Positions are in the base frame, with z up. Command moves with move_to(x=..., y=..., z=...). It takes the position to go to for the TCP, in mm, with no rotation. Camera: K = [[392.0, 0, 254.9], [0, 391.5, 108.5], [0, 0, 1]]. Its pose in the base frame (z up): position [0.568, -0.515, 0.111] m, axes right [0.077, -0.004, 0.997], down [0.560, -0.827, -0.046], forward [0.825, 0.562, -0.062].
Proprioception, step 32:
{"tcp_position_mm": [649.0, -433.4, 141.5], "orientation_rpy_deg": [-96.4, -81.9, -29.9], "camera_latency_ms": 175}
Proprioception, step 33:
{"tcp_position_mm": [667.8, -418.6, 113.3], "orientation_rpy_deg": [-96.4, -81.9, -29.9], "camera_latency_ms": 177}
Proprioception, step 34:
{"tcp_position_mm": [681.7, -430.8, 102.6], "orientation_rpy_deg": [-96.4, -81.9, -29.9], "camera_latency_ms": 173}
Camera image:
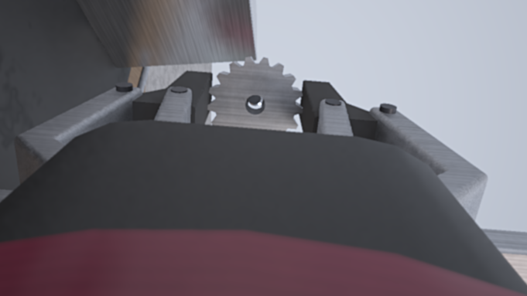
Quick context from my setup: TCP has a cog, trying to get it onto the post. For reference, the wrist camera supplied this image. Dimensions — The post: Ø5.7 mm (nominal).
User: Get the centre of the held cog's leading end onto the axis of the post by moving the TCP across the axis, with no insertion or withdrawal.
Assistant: move_to(x=681.5, y=-430.6, z=102.4)
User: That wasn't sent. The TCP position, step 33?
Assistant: [667.8, -418.6, 113.3]
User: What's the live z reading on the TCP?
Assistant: 102.6
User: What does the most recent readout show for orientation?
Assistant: [-96.4, -81.9, -29.9]
